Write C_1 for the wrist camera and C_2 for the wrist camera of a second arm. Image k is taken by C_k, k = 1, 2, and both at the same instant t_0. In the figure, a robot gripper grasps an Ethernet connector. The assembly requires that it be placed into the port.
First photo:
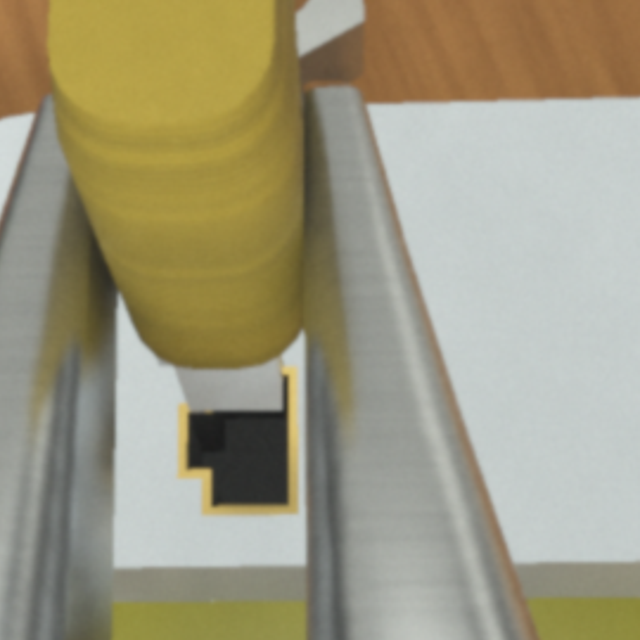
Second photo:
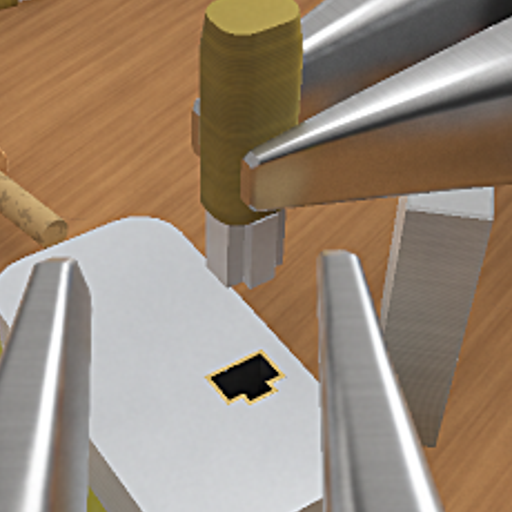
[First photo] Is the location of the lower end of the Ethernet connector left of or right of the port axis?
Right

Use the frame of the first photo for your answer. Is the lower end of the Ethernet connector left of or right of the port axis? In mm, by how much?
Right, 0.9 mm

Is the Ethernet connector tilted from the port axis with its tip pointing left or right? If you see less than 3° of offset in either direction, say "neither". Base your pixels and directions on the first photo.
neither

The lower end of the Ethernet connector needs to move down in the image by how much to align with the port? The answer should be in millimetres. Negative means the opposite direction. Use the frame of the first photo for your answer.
0.5
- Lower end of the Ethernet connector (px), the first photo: (236, 333)
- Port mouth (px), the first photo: (250, 439)
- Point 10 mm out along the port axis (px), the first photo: (242, 410)
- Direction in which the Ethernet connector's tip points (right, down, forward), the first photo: [0.05, 0.34, 0.94]
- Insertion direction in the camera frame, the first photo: [0.05, 0.34, 0.94]
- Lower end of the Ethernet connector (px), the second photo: (244, 265)
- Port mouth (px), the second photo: (245, 376)
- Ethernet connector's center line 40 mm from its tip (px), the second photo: (250, 68)
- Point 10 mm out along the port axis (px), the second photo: (246, 341)
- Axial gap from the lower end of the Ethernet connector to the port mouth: 29.1 mm
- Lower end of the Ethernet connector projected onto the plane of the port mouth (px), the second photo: (240, 374)
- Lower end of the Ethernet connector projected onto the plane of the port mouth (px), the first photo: (260, 433)
